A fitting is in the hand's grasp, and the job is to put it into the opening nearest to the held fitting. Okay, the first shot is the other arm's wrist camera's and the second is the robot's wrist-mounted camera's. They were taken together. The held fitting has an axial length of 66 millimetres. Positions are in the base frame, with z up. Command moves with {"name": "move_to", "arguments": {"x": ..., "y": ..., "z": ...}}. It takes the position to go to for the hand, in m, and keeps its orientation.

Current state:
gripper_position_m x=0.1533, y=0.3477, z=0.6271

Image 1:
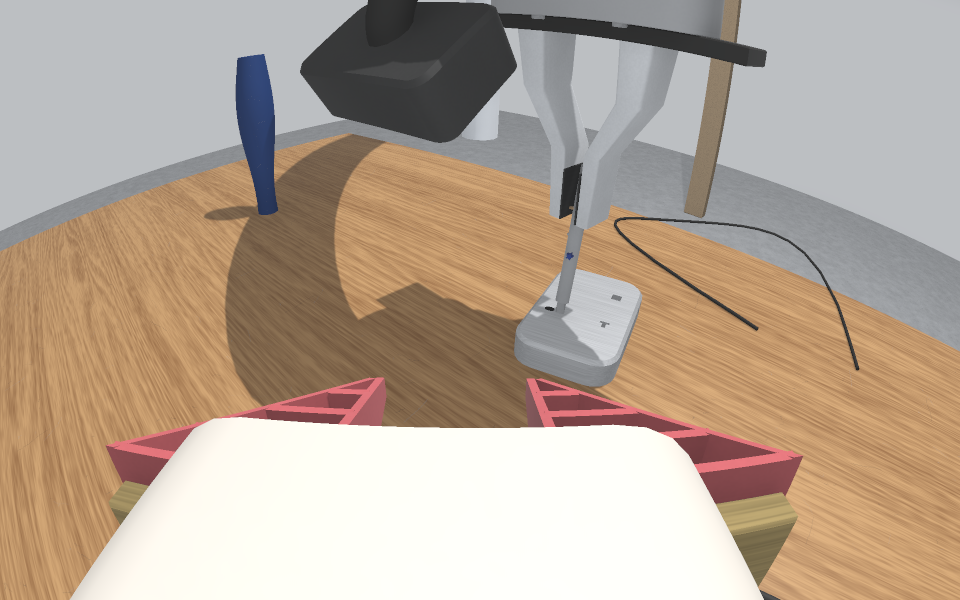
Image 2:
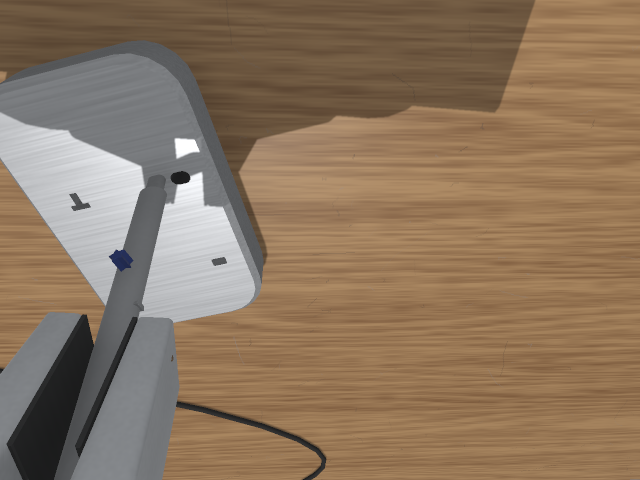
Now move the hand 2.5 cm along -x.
{"name": "move_to", "arguments": {"x": 0.1283, "y": 0.3477, "z": 0.6271}}
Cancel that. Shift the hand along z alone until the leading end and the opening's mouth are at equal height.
{"name": "move_to", "arguments": {"x": 0.1533, "y": 0.3477, "z": 0.6267}}
